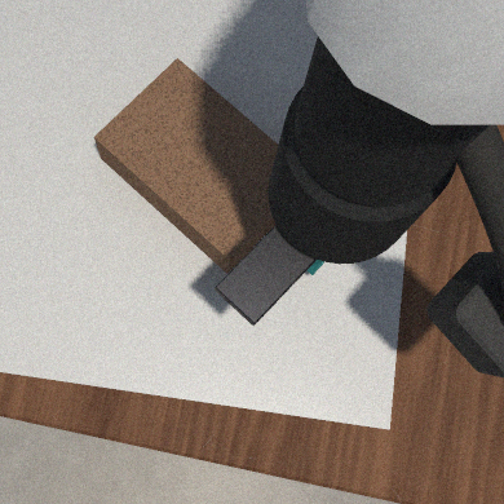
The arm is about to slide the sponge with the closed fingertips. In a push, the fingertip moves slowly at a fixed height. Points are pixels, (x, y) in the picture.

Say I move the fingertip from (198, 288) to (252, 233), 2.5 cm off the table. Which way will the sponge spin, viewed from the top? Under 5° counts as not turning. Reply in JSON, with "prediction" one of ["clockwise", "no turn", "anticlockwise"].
{"prediction": "anticlockwise"}
